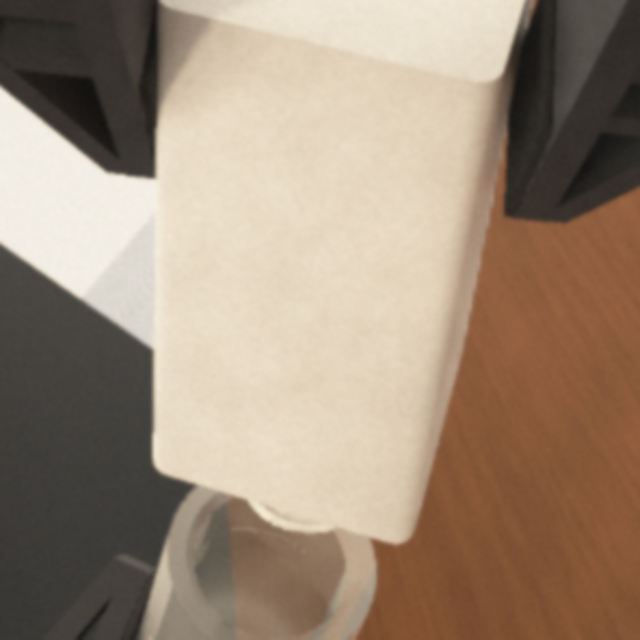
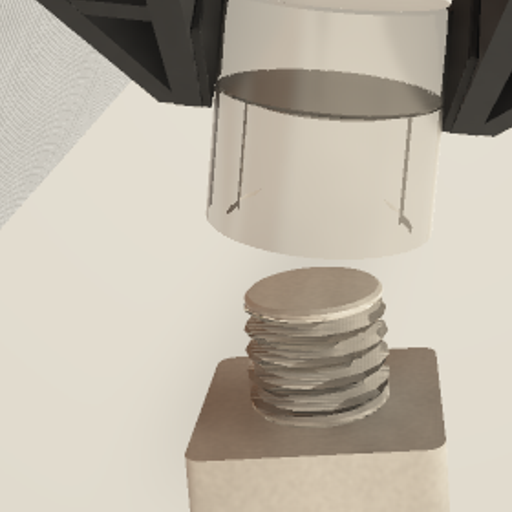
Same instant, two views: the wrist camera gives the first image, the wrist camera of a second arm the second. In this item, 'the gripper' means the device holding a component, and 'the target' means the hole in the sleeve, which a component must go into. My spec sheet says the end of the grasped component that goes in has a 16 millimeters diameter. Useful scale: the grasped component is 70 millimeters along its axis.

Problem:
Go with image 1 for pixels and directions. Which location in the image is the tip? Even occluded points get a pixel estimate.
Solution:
[307, 471]
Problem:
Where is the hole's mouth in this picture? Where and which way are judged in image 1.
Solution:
[273, 557]
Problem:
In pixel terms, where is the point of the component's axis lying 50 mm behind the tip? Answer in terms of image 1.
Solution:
[345, 136]
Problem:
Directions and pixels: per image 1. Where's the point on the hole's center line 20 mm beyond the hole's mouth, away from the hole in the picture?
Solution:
[313, 454]
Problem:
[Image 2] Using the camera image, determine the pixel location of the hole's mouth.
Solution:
[319, 219]
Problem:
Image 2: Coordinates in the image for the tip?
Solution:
[313, 287]
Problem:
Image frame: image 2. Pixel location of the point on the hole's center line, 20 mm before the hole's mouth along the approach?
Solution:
[303, 399]
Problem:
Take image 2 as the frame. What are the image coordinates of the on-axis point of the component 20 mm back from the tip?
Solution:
[325, 461]
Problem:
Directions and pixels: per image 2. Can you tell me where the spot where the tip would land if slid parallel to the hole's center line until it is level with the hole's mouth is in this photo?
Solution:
[320, 204]
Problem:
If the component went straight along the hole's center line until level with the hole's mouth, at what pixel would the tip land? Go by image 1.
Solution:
[288, 518]
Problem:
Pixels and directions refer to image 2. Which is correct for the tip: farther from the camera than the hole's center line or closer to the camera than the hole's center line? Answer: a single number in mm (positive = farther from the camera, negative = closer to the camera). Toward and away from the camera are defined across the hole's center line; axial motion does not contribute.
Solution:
+5.3
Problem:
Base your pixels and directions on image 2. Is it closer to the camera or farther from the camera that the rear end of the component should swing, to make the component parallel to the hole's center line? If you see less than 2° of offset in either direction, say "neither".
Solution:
farther
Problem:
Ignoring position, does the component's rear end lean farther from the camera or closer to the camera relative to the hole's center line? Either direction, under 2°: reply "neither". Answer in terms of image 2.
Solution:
closer
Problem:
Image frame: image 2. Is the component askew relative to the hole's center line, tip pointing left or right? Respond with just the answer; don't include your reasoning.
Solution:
left
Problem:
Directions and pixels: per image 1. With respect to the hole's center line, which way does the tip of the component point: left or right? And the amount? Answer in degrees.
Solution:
right, 9°
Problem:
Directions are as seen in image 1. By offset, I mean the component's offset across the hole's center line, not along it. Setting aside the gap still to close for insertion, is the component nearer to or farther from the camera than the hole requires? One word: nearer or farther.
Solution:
farther
